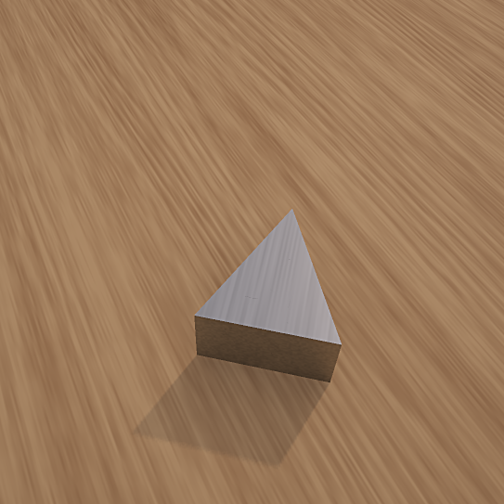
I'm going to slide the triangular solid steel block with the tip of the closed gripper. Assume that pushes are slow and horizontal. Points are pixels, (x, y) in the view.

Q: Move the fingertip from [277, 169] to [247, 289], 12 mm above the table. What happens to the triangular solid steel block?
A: It slides along with almost no turn.
